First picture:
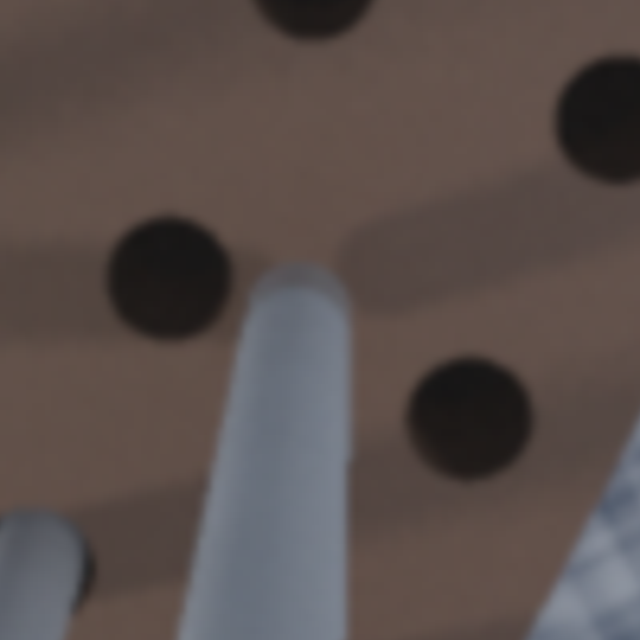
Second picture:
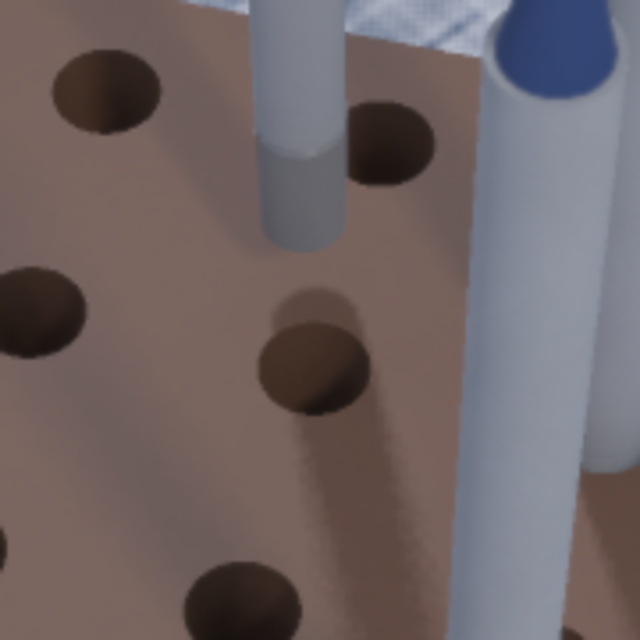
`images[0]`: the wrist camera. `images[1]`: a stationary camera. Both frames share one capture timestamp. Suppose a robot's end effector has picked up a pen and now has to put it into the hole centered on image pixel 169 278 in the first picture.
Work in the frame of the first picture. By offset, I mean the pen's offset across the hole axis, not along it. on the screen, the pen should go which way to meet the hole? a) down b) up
b
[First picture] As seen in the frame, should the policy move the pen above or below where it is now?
Above
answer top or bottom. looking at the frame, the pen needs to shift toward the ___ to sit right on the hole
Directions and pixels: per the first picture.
top
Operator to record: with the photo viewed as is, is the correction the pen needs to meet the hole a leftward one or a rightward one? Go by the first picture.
Leftward
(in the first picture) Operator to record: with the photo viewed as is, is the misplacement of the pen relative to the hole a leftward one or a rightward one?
Rightward
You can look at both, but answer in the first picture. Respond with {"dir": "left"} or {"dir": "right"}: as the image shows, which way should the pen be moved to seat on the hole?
{"dir": "left"}
